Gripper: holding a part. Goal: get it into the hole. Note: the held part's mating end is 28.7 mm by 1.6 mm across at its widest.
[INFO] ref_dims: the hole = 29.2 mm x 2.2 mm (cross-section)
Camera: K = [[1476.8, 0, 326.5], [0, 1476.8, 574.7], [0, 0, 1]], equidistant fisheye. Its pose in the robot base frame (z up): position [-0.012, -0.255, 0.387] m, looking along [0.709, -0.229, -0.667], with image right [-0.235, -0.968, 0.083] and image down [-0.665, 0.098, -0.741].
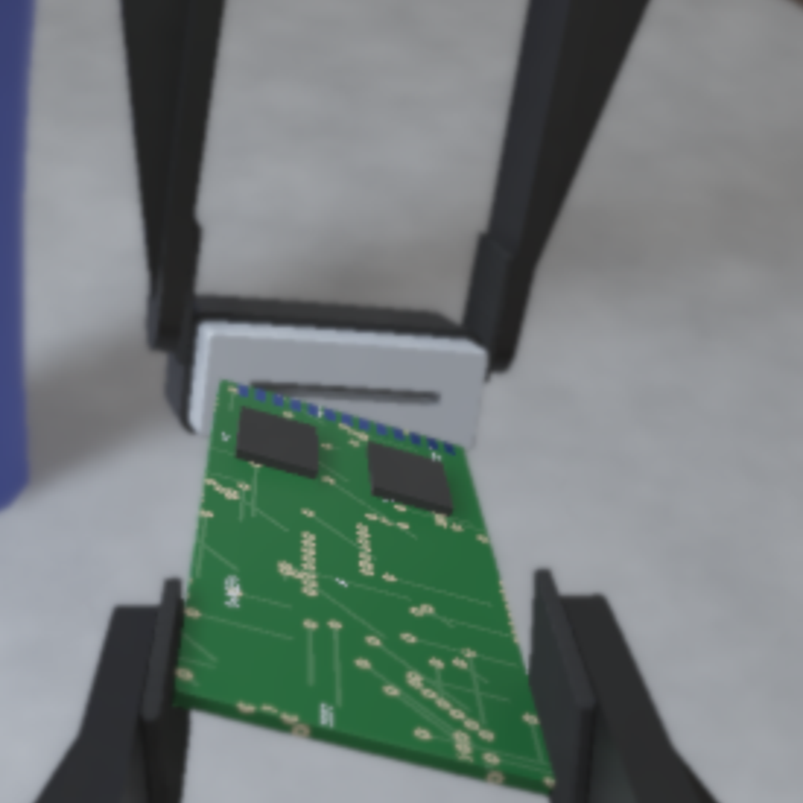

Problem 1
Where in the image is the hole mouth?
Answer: (346, 393)
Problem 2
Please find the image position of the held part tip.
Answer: (341, 418)
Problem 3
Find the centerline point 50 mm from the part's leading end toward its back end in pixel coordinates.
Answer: (358, 627)
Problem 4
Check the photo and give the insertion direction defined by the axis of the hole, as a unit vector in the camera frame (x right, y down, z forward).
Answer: [-0.25, -0.35, 0.90]
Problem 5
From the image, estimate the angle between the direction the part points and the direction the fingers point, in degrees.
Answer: 0.0 deg
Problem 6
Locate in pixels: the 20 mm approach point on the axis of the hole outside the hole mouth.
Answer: (385, 429)
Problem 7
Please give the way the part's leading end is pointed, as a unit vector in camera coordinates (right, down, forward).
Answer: [-0.02, -0.44, 0.90]
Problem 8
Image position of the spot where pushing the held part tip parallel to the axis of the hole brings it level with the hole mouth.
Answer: (256, 334)
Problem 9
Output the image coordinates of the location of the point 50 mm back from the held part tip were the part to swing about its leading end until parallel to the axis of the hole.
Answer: (499, 575)
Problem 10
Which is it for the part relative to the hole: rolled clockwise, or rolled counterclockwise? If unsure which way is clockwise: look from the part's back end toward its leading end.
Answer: Clockwise
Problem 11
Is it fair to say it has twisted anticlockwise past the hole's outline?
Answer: No
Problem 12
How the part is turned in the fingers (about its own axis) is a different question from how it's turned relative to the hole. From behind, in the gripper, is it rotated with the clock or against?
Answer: with
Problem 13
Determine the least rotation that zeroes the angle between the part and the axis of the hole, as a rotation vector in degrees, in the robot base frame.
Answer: [5, 5, 13]
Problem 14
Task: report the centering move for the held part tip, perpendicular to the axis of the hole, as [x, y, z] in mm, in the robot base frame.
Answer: [-3.5, -13.2, -9.0]
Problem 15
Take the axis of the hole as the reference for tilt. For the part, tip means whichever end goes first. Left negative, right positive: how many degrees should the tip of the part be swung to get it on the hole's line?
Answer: -13.4°
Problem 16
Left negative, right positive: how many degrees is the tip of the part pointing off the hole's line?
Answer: 13.4°
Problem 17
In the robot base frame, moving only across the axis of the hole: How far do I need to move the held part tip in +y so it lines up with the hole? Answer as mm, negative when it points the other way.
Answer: -13
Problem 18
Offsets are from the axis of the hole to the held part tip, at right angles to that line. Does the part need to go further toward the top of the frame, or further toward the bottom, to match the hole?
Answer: Further toward the bottom
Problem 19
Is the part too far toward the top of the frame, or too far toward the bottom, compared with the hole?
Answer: Too far toward the top
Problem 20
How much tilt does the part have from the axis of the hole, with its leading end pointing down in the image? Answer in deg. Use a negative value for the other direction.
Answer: -4.6
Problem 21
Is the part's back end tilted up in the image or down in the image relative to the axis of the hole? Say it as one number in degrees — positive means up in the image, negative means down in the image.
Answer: -4.6
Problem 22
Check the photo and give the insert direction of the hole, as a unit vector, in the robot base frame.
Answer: [0.93, 0.00, -0.36]
